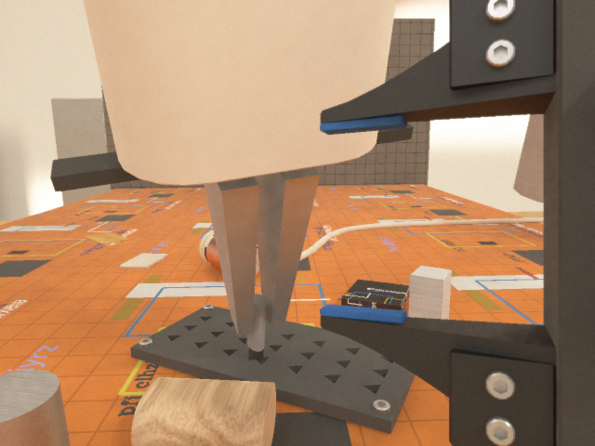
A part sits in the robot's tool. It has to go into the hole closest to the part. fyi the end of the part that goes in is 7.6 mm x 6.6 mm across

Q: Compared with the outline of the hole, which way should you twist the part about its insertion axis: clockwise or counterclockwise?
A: Twist it counterclockwise.
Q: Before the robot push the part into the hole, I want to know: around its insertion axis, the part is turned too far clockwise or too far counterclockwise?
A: Too far clockwise
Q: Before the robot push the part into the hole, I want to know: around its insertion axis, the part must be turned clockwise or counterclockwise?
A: Counterclockwise
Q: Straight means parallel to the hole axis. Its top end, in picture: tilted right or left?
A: right
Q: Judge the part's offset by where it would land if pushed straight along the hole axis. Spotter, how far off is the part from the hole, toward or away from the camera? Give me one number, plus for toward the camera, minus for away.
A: -2 mm
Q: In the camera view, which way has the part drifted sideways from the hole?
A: To the left
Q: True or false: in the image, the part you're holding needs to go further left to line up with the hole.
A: False
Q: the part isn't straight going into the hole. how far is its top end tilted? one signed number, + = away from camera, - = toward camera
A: -7°
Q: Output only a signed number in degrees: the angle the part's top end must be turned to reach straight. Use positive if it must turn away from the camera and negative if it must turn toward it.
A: 7
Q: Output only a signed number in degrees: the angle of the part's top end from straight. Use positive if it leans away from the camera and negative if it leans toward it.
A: -7
